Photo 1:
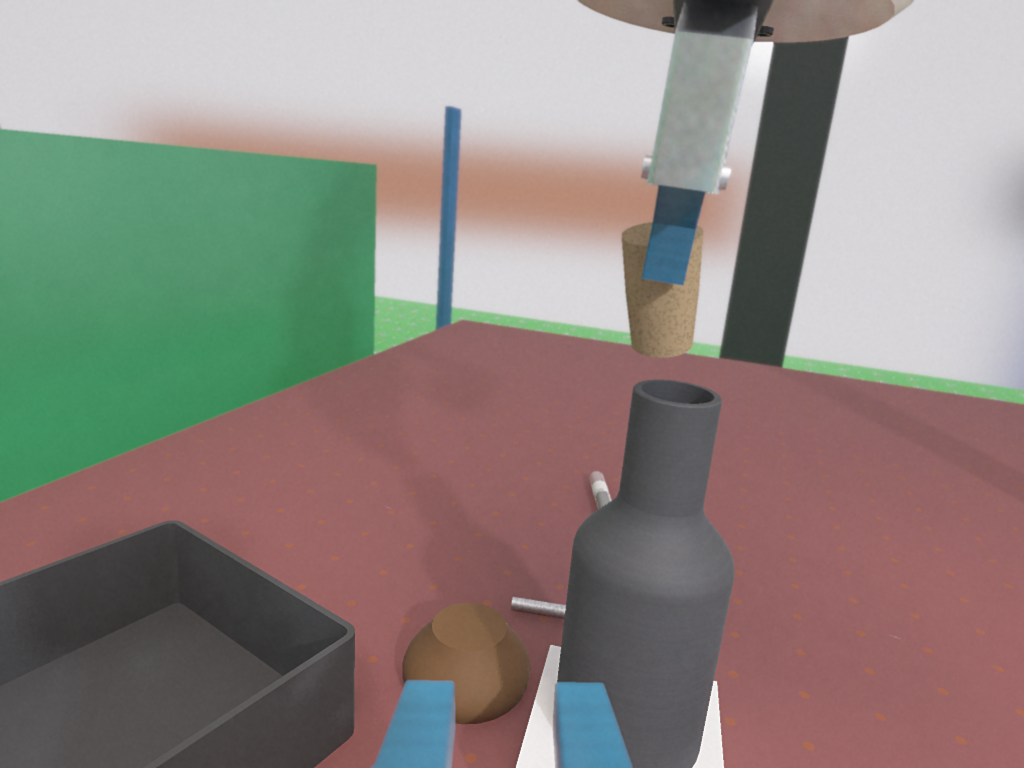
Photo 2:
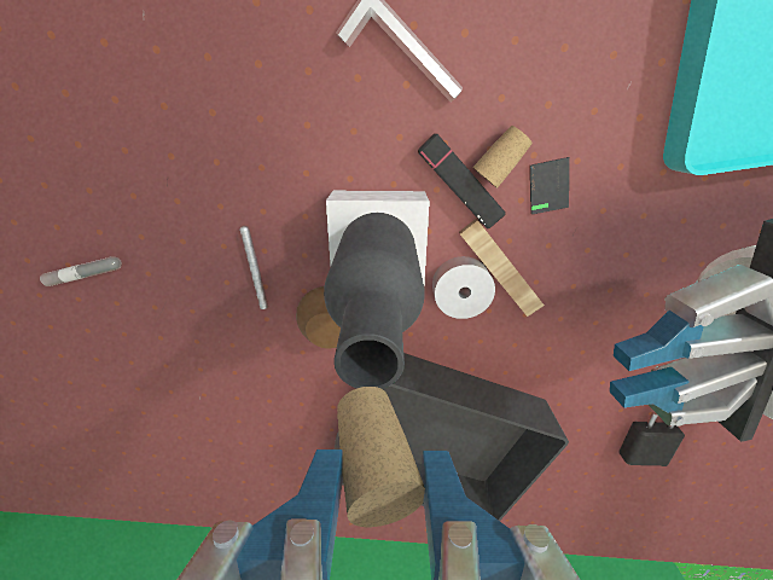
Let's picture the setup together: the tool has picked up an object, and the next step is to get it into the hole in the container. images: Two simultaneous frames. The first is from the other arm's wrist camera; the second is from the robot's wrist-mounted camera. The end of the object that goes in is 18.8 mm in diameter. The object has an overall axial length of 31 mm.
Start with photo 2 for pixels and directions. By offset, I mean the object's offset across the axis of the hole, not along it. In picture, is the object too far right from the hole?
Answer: No
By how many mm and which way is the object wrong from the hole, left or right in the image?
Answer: 0.9 mm left
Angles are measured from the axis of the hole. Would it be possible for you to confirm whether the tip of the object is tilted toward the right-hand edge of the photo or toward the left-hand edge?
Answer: It is tilted toward the left-hand edge.
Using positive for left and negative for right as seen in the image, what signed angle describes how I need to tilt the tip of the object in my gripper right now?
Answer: -15°
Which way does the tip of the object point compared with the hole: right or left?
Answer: Left
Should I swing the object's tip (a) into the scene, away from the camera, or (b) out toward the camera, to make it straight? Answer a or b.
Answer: a
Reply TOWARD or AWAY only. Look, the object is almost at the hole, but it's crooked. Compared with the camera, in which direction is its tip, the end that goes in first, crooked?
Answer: TOWARD
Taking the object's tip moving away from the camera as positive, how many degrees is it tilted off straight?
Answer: -6°
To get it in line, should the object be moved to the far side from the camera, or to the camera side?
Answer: To the camera side, 6.0 mm.
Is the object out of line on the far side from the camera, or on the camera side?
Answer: On the far side from the camera, 6.0 mm.
